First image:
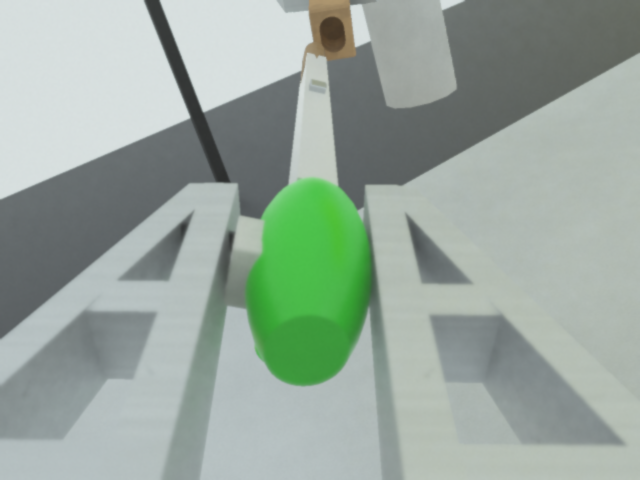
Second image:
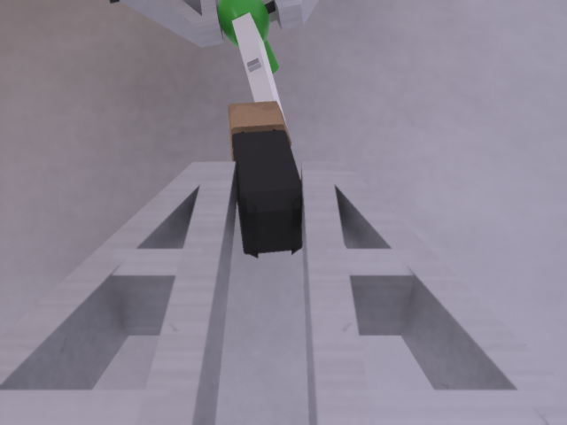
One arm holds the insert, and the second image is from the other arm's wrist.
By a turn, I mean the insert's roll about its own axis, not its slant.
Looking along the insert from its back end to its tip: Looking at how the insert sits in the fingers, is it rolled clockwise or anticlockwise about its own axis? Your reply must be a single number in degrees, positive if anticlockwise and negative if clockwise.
-13

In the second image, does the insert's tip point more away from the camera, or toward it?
toward

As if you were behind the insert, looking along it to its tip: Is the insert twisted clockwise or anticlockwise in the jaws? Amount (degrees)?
clockwise, 13°
